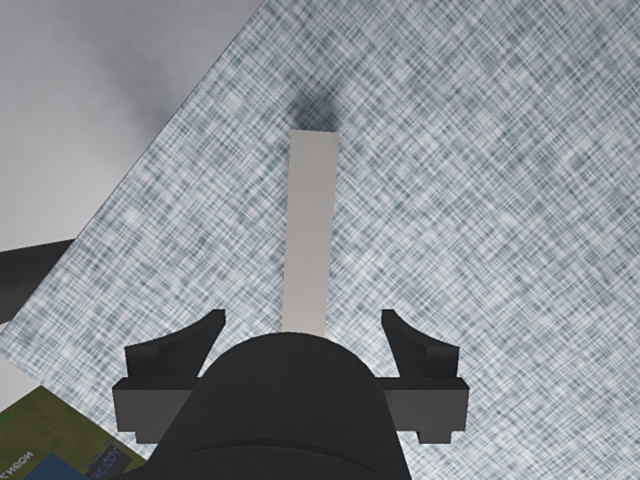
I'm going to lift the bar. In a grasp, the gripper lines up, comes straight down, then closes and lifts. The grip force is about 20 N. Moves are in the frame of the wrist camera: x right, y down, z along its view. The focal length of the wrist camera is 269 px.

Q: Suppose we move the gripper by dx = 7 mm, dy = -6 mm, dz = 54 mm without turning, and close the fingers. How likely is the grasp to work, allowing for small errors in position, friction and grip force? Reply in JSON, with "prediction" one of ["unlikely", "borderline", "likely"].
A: {"prediction": "borderline"}

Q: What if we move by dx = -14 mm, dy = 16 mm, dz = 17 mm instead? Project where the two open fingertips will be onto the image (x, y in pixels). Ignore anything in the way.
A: [213, 333] and [353, 333]

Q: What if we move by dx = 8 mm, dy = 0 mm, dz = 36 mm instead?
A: [255, 301] and [381, 301]

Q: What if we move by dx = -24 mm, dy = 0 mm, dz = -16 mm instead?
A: [167, 325] and [341, 325]

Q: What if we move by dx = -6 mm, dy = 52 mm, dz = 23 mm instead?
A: [228, 386] and [363, 386]

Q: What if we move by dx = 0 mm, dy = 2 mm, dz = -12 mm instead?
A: [217, 325] and [386, 325]

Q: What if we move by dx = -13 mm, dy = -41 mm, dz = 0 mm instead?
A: [201, 243] and [357, 243]

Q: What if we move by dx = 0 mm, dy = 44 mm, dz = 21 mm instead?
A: [237, 375] and [373, 375]

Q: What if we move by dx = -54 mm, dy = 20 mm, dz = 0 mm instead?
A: [130, 351] and [286, 351]
